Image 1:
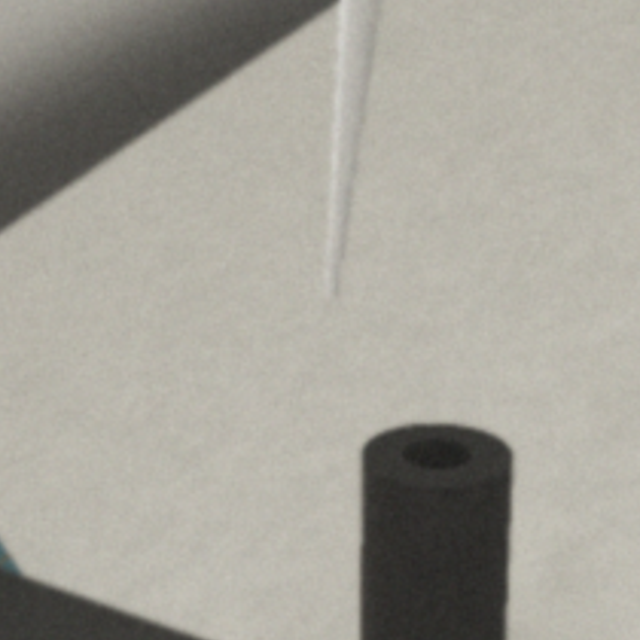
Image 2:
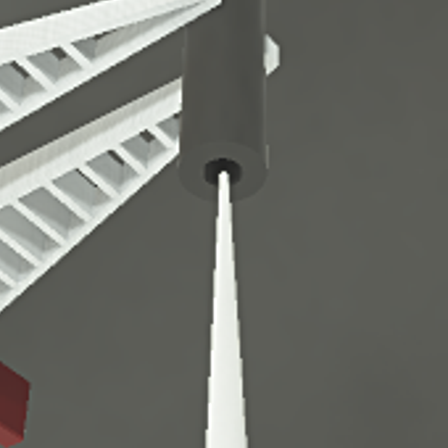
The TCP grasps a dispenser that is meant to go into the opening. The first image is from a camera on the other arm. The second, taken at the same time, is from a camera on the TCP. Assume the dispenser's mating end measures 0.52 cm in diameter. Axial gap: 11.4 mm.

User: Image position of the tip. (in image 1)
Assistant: (331, 297)
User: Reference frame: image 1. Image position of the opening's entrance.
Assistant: (437, 453)
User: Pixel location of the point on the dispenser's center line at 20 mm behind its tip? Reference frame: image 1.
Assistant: (354, 73)
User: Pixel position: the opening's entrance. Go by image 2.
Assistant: (222, 172)
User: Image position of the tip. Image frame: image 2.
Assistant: (224, 174)
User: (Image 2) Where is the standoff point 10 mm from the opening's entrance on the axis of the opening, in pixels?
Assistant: (221, 224)
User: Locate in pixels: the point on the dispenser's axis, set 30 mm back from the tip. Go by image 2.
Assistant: (225, 375)
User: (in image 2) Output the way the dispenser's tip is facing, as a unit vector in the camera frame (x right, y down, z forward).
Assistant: [0.00, -0.80, 0.60]
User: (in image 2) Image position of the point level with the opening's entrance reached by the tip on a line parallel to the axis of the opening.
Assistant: (224, 115)
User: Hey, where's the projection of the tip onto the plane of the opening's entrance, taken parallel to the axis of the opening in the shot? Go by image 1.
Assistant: (331, 418)
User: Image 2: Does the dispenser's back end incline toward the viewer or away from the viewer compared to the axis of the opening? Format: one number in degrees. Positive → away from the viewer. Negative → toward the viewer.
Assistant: 6
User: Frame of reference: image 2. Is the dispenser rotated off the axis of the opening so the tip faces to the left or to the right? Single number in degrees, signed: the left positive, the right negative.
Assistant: 1
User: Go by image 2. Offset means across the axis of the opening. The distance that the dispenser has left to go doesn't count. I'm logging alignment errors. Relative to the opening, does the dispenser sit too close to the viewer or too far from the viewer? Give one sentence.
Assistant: It sits too close to the viewer.
